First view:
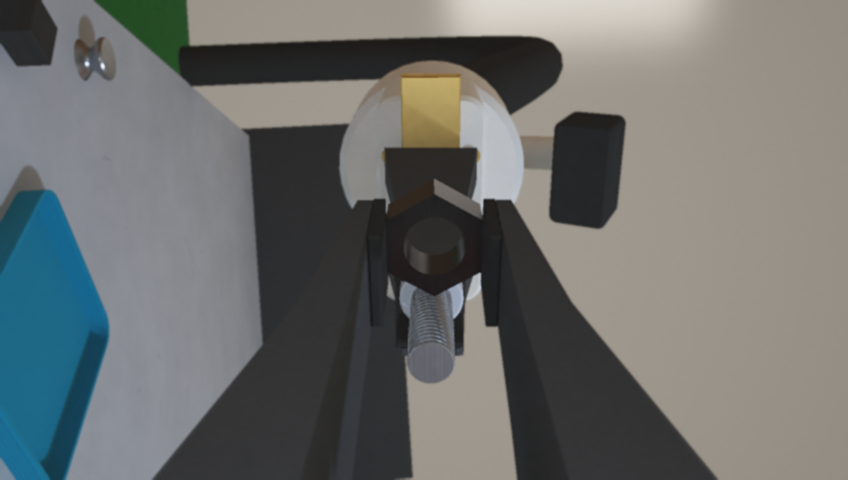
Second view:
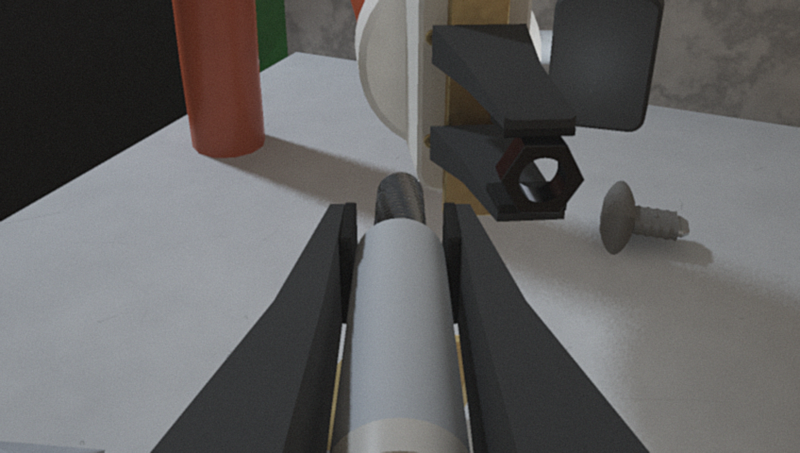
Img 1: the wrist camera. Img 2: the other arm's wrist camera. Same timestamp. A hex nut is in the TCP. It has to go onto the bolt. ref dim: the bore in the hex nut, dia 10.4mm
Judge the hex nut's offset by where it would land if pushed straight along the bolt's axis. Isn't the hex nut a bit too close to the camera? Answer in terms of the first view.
Yes

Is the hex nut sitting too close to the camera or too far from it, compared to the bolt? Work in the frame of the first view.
Too close

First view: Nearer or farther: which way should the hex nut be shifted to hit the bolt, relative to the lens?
Farther
